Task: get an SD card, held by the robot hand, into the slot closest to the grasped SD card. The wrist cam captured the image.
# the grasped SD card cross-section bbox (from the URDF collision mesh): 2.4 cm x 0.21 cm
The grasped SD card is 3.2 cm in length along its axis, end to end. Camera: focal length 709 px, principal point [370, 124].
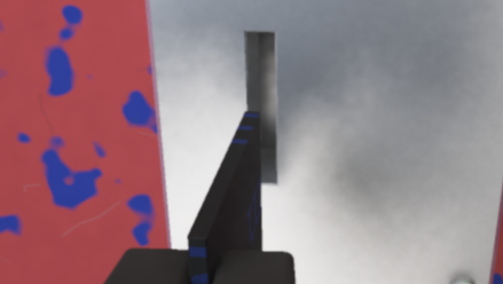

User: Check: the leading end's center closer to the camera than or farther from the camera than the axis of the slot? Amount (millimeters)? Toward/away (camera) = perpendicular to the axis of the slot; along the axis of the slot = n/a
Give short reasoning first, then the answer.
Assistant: Leading end at [254, 184], slot at [262, 112]
Gap along the axis ≈ 10.0 mm
Pushed straight in, it lands at [263, 153]
Its miss has a component of 39.3 px farther from the camera
Scale that way ≈ 5.57 px/mm
Offset = 39.3 / 5.57 = 7.1 mm
Answer: 7.1 mm farther
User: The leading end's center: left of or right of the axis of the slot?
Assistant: right
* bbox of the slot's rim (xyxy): [246, 32, 276, 184]
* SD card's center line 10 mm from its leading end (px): [241, 220]
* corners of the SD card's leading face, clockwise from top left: [245, 110], [259, 111], [263, 251], [250, 250]
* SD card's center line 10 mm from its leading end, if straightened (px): [244, 220]
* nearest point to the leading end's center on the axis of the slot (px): [253, 140]
